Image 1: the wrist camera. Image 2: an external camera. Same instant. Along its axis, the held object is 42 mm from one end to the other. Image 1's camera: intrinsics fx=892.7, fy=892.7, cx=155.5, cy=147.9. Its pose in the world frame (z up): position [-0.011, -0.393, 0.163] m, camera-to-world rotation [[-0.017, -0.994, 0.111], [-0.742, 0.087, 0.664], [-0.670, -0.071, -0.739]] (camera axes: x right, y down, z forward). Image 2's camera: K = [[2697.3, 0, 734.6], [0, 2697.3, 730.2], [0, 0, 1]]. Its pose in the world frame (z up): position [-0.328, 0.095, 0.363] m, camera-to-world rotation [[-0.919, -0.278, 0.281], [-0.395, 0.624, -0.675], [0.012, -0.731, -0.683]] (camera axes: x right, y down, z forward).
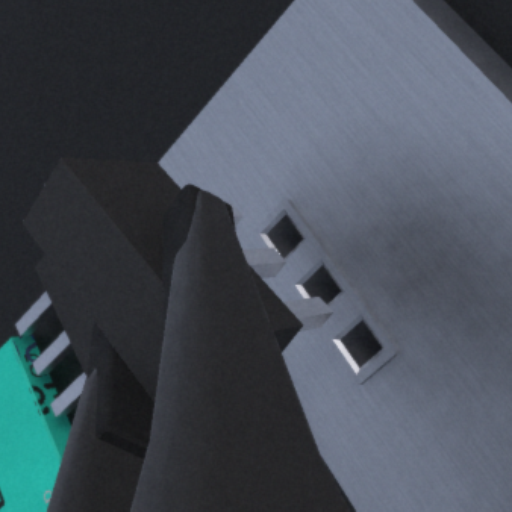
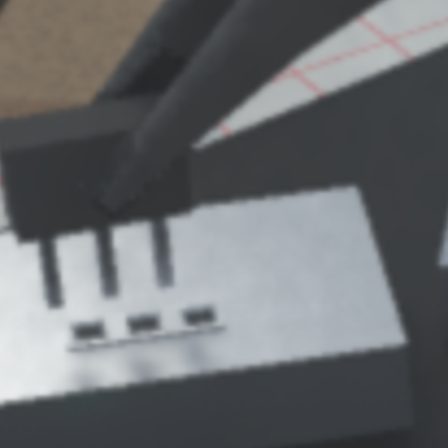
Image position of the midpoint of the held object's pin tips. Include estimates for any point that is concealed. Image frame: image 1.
x=274, y=262

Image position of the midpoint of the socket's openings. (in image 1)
x=319, y=288

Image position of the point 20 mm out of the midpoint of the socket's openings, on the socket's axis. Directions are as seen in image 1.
x=253, y=293

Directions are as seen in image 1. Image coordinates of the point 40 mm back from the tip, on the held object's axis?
x=116, y=276

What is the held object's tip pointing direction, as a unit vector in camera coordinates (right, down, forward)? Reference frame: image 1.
[0.66, 0.05, 0.75]

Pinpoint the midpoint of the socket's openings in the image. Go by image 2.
x=143, y=323

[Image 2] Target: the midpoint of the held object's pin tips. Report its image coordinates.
x=110, y=293

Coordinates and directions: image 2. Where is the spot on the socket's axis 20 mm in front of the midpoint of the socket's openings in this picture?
x=131, y=245

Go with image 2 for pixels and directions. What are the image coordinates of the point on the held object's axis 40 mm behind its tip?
x=88, y=129

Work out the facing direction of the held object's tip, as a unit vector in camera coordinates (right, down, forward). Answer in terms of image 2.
[-0.04, 0.73, 0.68]

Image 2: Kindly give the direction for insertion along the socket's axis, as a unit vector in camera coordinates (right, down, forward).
[-0.01, 0.73, 0.68]

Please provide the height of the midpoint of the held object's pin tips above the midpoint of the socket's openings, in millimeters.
8.5 mm

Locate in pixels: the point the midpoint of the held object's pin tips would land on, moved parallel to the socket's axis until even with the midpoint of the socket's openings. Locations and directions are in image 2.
x=116, y=326

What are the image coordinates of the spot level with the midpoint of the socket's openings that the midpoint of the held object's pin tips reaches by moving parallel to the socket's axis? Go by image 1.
x=301, y=261

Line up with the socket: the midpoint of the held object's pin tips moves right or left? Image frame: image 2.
Right

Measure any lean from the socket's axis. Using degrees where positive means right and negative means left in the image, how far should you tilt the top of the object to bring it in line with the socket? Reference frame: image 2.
-1.8°

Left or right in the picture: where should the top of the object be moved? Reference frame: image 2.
Left

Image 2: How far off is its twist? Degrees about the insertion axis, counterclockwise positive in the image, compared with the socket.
+7.8

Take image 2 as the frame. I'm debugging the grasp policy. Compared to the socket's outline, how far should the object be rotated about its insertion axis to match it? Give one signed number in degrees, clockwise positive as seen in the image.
7.8°

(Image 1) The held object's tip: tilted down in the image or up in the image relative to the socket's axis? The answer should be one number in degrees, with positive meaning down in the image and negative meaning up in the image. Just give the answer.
-1.5
